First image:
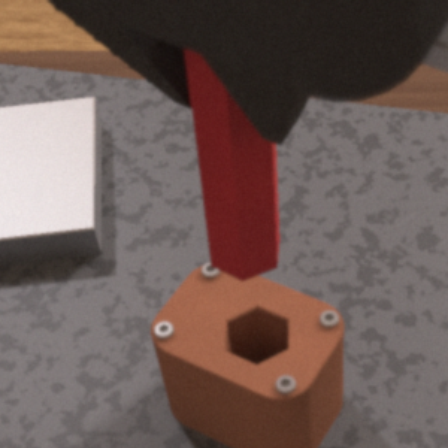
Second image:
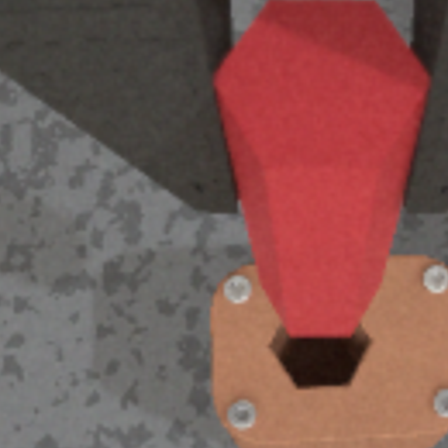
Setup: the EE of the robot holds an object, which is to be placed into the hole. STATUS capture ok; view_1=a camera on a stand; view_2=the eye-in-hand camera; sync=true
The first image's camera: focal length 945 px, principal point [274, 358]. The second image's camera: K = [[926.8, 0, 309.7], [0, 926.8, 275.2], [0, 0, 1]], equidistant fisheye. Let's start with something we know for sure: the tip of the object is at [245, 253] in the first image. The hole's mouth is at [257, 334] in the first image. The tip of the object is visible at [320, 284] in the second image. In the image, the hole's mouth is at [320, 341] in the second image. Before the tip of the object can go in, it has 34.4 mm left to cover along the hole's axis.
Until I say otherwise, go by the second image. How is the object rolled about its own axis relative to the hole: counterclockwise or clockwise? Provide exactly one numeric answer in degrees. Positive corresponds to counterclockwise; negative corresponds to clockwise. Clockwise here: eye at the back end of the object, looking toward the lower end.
-4
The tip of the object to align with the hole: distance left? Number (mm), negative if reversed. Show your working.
Lower end at [320, 284], hole at [320, 341]
Gap along the axis ≈ 34.4 mm
Pushed straight in, it lands at [319, 337]
Its miss has a component of 0.4 px left
Scale that way ≈ 5.26 px/mm
Offset = 0.4 / 5.26 = 0.1 mm
Answer: -0.1
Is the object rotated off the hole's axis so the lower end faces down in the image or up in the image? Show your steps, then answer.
Lower end at [320, 284]
50 mm back along its center line: [321, 162]
If it were straight, that would be at [322, 145]
The difference has a component of 16.4 px down in the image
At about 8.76 px/mm, that's 16.4 / 8.76 = 1.9 mm
Its back end leans asin(1.9 / 50) = 2° that way, so its lower end points up in the image
Answer: Up
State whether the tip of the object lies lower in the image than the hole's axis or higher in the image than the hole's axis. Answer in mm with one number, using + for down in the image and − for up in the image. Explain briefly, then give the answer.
Lower end at [320, 284], hole at [320, 341]
Gap along the axis ≈ 34.4 mm
Pushed straight in, it lands at [319, 337]
Its miss has a component of 4.8 px up in the image
Scale that way ≈ 5.11 px/mm
Offset = 4.8 / 5.11 = 0.9 mm
Answer: -0.9
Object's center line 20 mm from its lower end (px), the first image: [240, 192]
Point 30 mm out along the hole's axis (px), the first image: [248, 262]
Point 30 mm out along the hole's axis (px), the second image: [320, 298]
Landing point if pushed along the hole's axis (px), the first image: [255, 337]
